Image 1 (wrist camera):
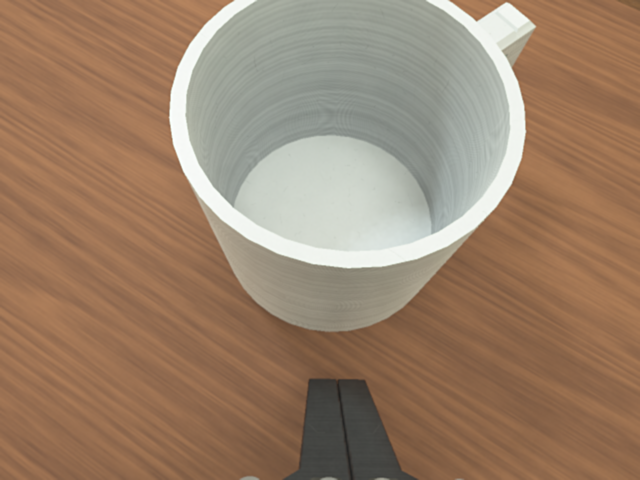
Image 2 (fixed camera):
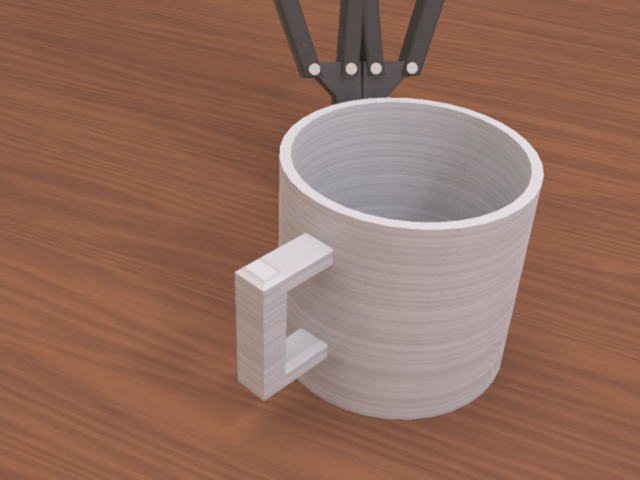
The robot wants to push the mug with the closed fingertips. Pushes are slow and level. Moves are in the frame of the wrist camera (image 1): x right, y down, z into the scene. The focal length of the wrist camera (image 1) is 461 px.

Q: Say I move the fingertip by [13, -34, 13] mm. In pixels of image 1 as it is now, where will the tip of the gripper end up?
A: [373, 291]

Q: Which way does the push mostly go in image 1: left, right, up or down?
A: up

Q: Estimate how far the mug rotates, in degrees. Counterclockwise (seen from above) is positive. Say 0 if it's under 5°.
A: 6
